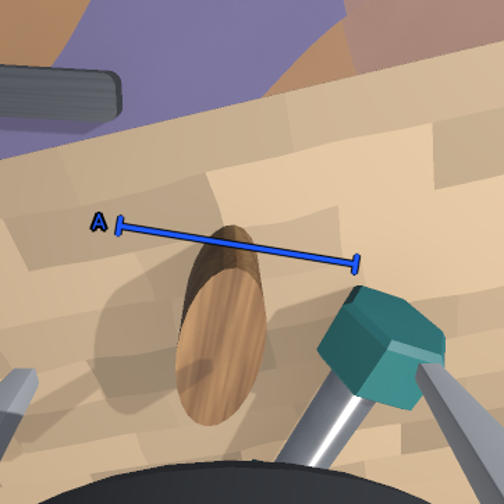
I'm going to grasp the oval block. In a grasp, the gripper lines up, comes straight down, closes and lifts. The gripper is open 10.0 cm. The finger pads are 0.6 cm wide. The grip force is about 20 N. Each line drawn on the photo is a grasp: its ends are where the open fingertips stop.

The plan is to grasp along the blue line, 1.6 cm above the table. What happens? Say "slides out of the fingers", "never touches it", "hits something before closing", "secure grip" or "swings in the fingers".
slides out of the fingers
